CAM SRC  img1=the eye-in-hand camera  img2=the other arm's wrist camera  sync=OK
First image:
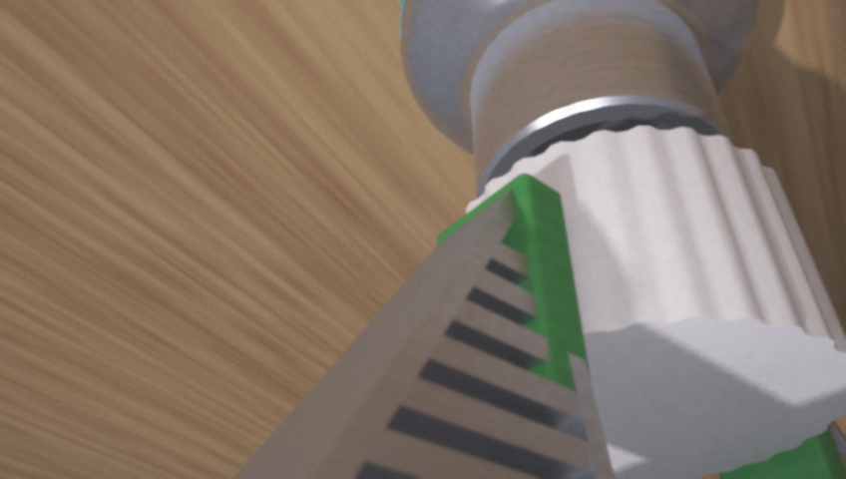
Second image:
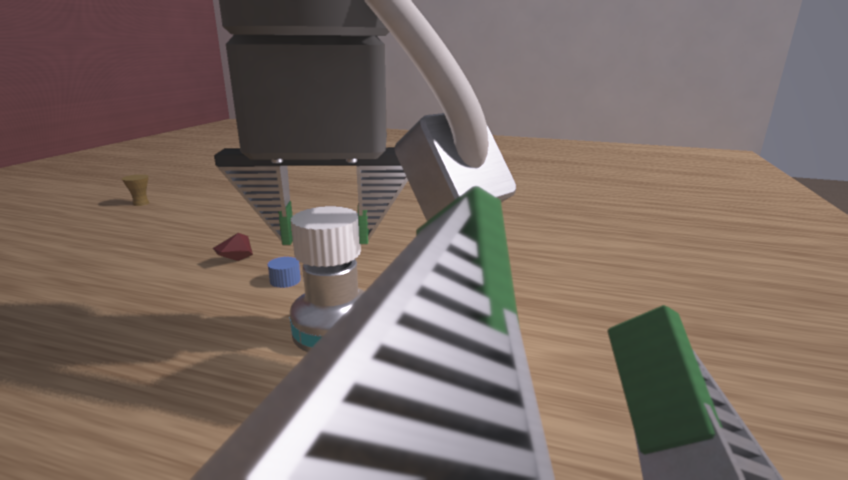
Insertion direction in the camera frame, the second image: [-0.01, 0.93, 0.38]
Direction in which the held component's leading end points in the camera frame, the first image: [-0.01, -0.79, 0.62]
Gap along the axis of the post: 6.0 mm
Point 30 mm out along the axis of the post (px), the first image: (659, 456)

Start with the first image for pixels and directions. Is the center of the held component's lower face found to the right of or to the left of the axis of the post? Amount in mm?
0.2 mm left
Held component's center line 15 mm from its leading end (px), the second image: (325, 226)

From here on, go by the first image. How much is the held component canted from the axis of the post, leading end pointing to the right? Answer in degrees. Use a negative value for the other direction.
0

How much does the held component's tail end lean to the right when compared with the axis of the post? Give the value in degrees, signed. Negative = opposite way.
0
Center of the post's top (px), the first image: (605, 198)
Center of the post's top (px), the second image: (329, 263)
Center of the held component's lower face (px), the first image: (613, 246)
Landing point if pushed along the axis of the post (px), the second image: (328, 262)
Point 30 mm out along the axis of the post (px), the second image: (325, 210)

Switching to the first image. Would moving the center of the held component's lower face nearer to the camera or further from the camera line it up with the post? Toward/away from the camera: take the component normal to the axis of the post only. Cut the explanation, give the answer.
Nearer

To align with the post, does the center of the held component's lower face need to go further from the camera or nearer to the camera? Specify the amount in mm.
0.9 mm nearer
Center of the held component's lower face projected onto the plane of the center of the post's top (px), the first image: (604, 204)
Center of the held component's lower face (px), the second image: (327, 252)

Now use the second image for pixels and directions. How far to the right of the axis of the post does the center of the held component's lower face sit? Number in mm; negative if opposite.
-0.6

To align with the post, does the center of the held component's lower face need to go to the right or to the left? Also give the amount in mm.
0.6 mm right

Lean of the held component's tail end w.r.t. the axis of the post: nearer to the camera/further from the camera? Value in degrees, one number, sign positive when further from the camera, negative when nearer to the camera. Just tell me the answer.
0
